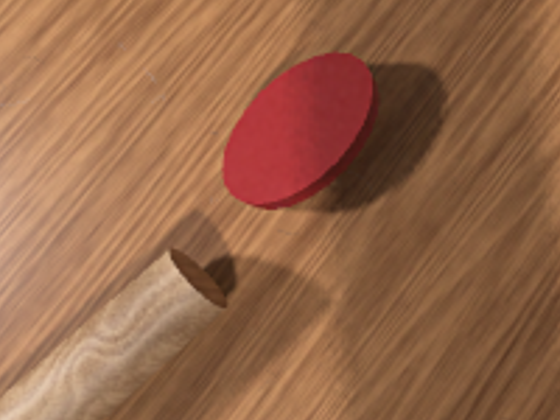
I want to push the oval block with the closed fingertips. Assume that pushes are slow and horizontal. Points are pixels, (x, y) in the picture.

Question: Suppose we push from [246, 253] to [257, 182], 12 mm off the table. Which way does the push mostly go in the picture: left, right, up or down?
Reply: up

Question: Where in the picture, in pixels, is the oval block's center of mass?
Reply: [303, 131]

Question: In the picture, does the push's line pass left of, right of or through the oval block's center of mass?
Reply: Left of it

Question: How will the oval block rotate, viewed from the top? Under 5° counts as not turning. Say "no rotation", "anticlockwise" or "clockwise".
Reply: clockwise
